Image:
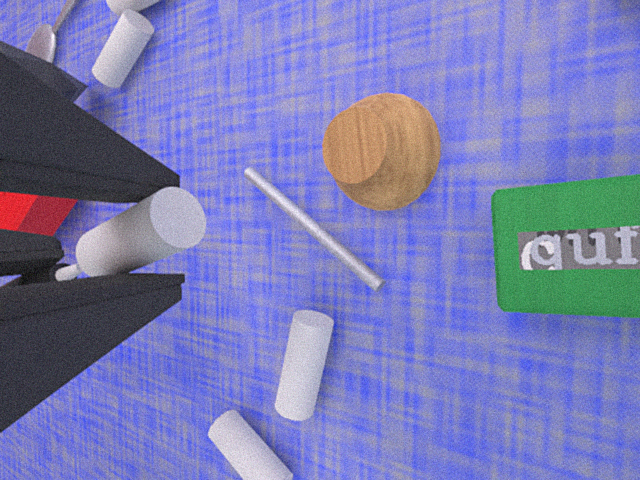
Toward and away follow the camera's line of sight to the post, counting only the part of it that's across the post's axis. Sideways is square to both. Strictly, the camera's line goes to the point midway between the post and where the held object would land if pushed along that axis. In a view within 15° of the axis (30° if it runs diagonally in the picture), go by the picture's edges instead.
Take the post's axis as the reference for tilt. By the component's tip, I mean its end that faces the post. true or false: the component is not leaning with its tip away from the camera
false
